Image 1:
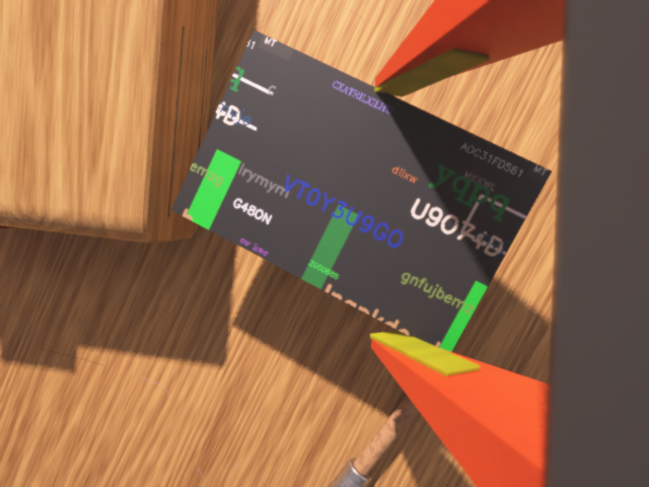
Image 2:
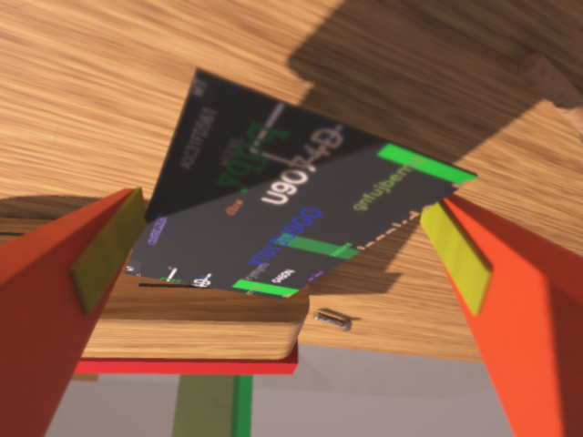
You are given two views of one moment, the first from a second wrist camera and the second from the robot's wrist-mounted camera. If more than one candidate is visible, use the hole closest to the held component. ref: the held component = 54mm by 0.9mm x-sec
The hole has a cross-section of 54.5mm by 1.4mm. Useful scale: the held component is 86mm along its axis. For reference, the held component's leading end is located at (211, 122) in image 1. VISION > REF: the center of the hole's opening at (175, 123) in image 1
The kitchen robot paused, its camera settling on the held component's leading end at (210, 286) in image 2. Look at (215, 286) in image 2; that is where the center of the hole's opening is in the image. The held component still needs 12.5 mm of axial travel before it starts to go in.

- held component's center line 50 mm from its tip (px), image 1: (374, 203)
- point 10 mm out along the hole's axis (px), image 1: (209, 126)
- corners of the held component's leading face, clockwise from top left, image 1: (251, 34), (252, 35), (174, 205), (172, 205)
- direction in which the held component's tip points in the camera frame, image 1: [-0.88, -0.46, 0.09]
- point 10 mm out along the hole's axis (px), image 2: (213, 276)
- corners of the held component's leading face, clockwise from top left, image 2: (129, 272), (279, 297), (279, 299), (129, 274)
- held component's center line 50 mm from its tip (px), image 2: (270, 223)
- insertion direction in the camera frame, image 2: [-0.10, 0.52, 0.85]
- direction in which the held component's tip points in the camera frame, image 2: [-0.44, 0.43, 0.78]
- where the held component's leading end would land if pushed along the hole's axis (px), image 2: (212, 299)
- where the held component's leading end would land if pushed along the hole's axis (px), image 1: (168, 117)
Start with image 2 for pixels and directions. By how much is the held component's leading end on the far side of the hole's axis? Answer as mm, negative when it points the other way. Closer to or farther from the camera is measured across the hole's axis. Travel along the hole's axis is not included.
-4.7
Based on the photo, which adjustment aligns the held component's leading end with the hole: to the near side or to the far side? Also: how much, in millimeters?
far side, 4.7 mm
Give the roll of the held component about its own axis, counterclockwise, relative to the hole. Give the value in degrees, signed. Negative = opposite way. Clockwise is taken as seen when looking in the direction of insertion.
-1
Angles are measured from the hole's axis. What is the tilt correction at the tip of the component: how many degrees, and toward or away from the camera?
8° toward the camera
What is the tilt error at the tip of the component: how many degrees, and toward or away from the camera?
8° away from the camera
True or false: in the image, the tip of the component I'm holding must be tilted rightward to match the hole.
True
